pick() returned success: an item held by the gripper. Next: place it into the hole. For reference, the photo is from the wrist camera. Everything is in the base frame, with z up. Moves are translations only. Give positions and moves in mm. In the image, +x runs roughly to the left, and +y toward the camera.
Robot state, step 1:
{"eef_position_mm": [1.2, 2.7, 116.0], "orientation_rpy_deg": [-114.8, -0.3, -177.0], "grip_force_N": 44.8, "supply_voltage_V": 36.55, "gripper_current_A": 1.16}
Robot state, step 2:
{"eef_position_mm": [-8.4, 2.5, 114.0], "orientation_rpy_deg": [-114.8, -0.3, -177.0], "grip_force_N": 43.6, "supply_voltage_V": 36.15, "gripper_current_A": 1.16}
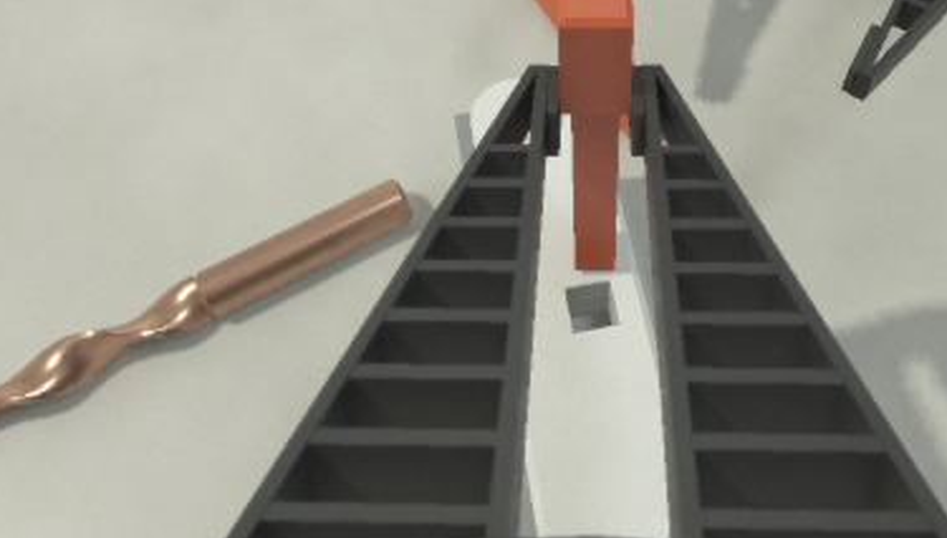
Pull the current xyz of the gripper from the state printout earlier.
[-8.4, 2.5, 114.0]
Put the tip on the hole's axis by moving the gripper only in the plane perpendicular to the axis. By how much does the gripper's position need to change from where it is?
[0.0, 10.4, 0.0]
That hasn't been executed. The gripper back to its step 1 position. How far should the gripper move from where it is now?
[9.6, 0.2, 2.0]
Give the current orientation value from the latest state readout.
[-114.8, -0.3, -177.0]
